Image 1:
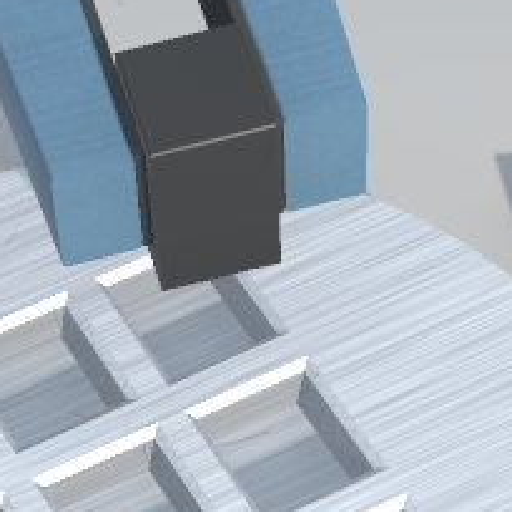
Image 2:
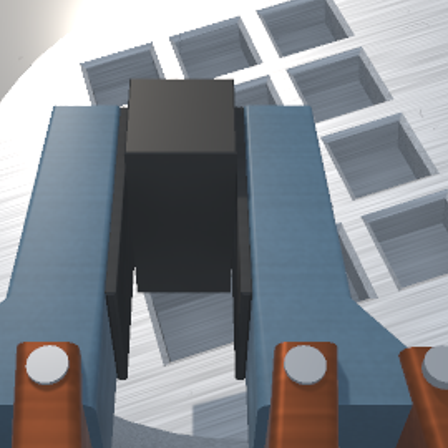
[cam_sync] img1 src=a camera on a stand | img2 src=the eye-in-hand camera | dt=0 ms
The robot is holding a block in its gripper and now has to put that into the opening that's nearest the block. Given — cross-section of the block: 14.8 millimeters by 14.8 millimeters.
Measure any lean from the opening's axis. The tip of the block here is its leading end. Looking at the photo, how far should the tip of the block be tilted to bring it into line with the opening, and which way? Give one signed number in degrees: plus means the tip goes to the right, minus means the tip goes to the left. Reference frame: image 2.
9°
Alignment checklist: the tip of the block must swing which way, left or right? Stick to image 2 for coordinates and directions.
right
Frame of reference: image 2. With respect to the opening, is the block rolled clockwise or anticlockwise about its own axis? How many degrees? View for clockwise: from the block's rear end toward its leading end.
Clockwise, 15 degrees
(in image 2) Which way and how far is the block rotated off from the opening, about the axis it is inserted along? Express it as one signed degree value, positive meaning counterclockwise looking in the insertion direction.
-15°
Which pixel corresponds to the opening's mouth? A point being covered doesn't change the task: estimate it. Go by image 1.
[191, 305]
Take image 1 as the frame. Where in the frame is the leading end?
[204, 226]
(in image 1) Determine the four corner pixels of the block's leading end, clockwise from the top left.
[129, 191], [245, 162], [281, 263], [162, 292]
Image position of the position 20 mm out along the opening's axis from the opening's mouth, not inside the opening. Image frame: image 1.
[206, 216]
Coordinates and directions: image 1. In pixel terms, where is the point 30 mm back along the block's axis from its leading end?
[195, 99]
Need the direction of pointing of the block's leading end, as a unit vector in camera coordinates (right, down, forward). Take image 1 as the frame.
[0.20, 0.57, 0.79]
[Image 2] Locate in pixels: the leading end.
[184, 256]
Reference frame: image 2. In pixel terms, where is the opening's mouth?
[199, 309]
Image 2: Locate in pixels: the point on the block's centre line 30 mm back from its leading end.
[181, 126]
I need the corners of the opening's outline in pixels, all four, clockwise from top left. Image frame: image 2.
[148, 288], [228, 263], [253, 332], [168, 359]
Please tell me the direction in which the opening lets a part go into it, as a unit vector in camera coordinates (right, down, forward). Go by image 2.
[0.14, 0.61, 0.78]
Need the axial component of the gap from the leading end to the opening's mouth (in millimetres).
17.5 mm
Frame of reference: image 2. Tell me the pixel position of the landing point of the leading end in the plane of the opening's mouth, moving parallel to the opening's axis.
[199, 310]
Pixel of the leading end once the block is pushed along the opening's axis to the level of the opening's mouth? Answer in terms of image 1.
[191, 303]
